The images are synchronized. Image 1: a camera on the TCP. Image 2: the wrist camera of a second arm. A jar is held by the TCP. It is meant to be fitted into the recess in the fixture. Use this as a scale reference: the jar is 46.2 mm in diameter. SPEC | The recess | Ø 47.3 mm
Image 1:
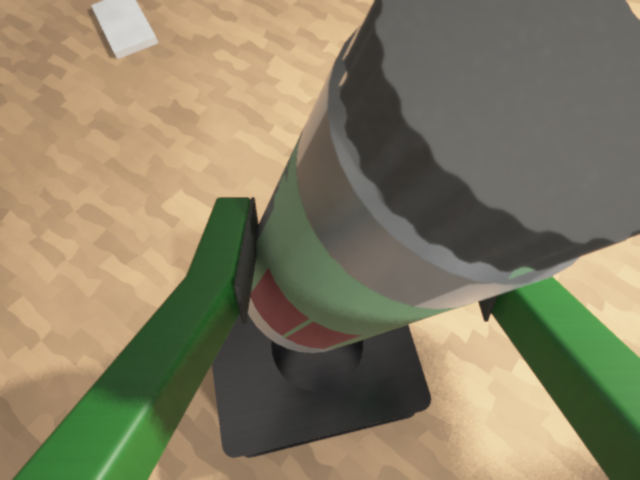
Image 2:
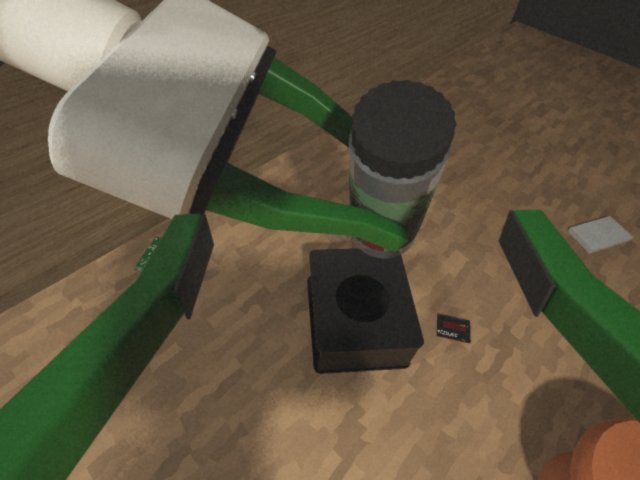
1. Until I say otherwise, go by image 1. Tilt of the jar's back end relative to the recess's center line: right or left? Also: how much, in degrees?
18 deg right
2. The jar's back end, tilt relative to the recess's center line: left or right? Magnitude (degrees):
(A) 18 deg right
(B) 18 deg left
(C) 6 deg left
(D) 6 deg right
A
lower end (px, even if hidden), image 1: (308, 282)
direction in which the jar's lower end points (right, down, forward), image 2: [0.06, 0.38, 0.92]
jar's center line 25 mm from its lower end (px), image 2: (386, 211)
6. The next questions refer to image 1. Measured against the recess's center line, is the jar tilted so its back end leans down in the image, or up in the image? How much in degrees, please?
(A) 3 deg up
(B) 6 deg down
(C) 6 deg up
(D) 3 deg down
B
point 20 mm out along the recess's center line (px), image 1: (315, 333)
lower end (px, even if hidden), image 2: (383, 227)
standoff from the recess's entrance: 92.7 mm
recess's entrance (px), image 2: (362, 297)
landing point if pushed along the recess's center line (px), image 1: (317, 343)
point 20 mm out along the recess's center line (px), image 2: (366, 285)
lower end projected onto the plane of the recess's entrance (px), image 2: (362, 297)
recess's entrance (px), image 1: (317, 342)
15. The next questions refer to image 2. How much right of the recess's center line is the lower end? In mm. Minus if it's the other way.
-0.4
